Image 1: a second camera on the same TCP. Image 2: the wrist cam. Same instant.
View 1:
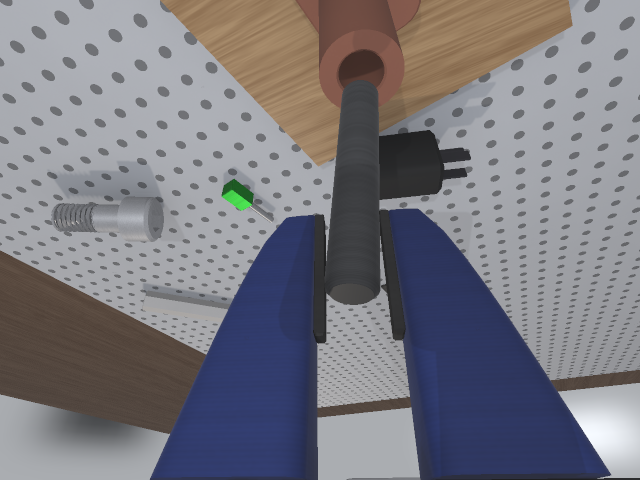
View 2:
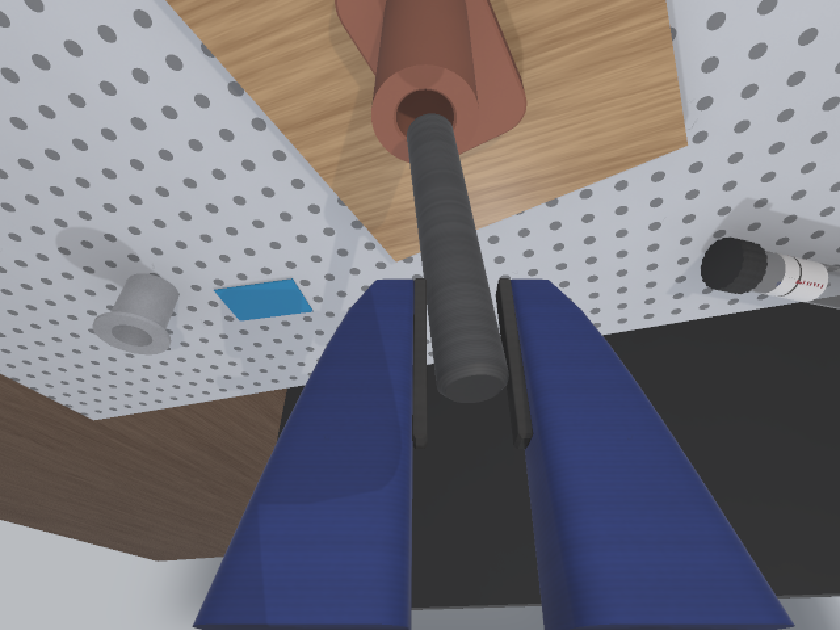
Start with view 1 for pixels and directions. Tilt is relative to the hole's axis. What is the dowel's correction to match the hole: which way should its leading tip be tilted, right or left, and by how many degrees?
Left, 5 degrees

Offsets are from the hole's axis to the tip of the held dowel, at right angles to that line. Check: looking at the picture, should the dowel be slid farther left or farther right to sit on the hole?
Farther right

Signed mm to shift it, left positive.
-1.2 mm

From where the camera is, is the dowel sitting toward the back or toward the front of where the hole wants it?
back

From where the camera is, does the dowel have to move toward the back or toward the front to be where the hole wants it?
front
